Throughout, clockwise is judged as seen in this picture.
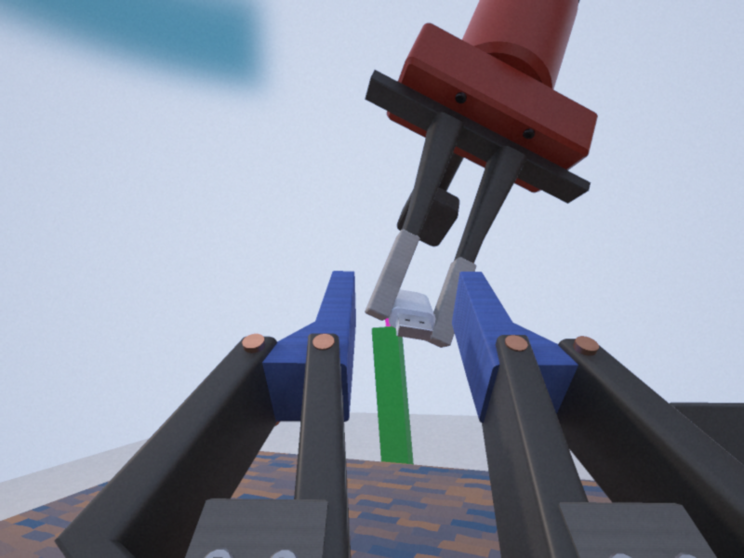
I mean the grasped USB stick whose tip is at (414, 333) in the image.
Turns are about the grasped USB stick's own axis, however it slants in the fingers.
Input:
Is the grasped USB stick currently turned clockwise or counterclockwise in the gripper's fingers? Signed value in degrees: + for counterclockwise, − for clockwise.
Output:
+16

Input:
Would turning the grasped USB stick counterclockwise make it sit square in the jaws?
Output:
no
